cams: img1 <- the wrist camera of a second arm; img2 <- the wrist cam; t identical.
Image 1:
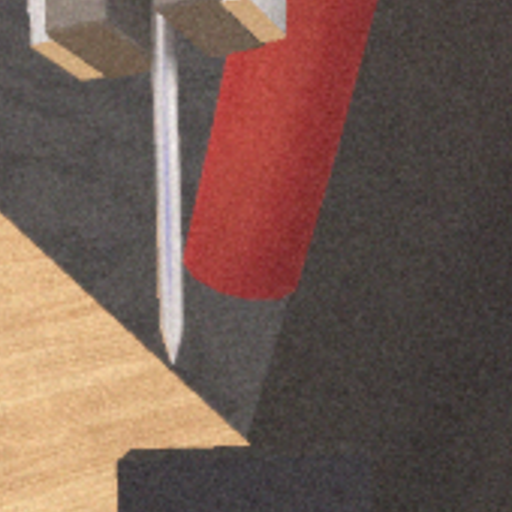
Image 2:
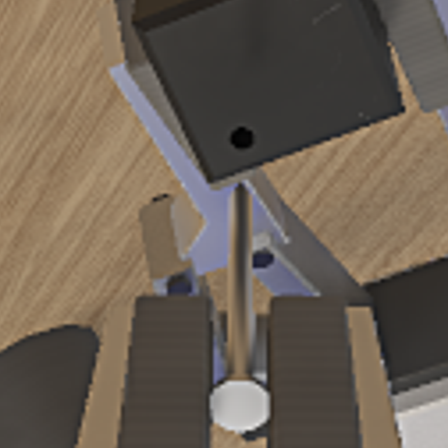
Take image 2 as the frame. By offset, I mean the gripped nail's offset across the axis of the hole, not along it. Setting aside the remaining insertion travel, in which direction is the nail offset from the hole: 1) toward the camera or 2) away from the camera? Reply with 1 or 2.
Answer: 2
